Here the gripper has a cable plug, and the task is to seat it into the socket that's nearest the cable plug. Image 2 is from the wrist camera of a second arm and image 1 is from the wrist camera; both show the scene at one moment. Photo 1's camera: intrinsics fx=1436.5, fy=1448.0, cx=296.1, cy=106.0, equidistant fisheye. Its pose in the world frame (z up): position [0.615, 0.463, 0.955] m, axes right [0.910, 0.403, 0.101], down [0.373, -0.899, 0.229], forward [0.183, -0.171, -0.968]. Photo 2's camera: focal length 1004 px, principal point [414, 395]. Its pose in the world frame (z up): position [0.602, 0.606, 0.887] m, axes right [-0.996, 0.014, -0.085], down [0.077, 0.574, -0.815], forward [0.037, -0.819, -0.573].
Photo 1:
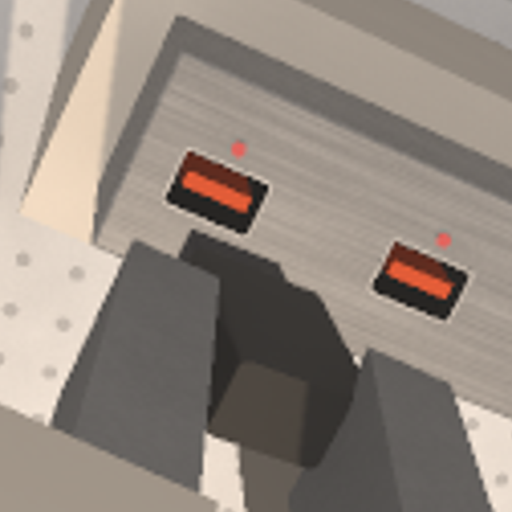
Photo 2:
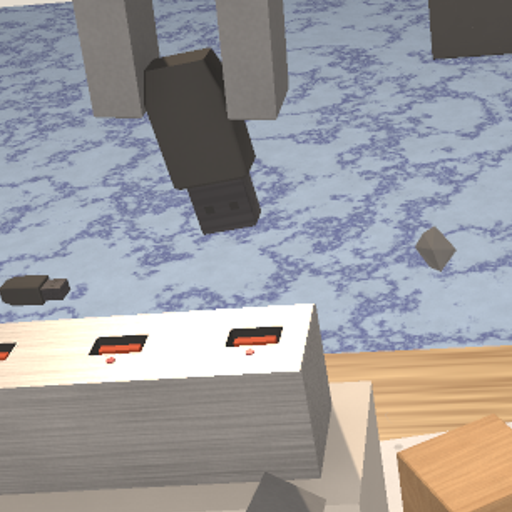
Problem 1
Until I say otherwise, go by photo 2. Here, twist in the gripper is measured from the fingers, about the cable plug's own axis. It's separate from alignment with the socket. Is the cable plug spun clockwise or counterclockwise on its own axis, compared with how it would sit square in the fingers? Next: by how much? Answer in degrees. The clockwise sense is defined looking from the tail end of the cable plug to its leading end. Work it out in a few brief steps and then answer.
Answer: Across its leading end, its midline runs from [206, 228] to [259, 218]
Square in the fingers, that would run from [206, 228] to [259, 218]
So it's rolled about 0°
Final answer: 0°
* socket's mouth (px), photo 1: [217, 193]
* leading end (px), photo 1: [222, 273]
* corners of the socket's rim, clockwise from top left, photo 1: [187, 149], [271, 185], [245, 237], [163, 201]
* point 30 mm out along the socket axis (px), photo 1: [230, 270]
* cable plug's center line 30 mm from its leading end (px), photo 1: [271, 394]
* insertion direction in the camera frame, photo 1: [-0.10, -0.23, 0.97]
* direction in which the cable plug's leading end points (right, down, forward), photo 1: [-0.20, -0.28, 0.94]
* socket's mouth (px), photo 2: [254, 336]
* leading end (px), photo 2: [232, 223]
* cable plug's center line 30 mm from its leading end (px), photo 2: [185, 82]
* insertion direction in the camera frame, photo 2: [0.08, 0.82, 0.57]
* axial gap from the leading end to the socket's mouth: 26.8 mm
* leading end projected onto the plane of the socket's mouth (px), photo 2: [255, 332]
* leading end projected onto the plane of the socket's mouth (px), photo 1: [212, 204]
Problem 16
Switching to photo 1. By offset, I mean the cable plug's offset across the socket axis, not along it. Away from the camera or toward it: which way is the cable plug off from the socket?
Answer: away
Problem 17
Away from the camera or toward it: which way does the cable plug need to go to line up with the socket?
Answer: toward
